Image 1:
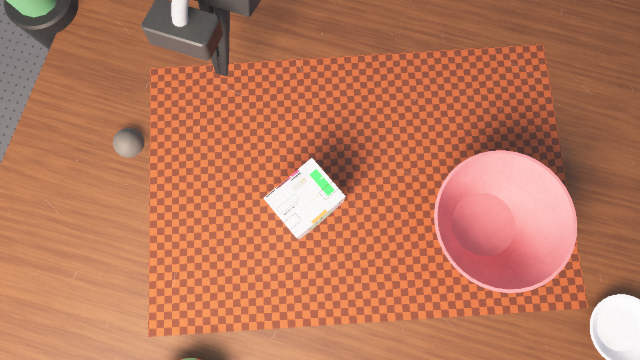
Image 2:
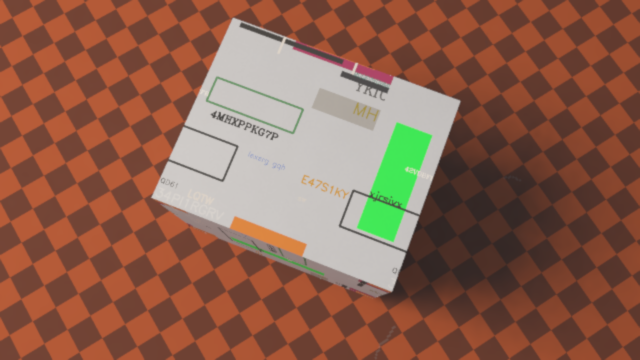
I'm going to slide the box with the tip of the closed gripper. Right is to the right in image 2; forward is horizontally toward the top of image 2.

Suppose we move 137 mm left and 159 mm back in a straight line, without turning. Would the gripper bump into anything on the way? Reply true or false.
true
